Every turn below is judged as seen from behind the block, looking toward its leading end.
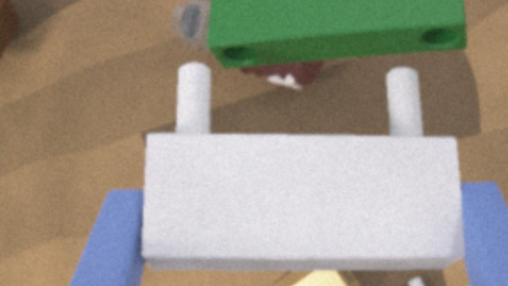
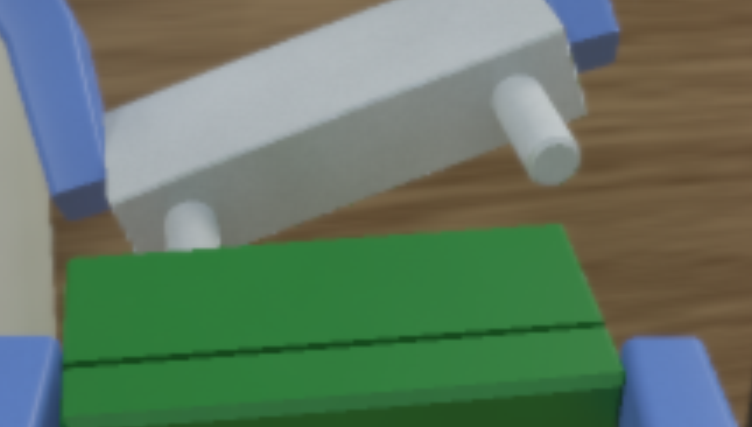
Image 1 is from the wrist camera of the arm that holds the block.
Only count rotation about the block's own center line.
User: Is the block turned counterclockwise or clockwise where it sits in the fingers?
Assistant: clockwise

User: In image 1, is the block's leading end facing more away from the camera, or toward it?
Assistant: away
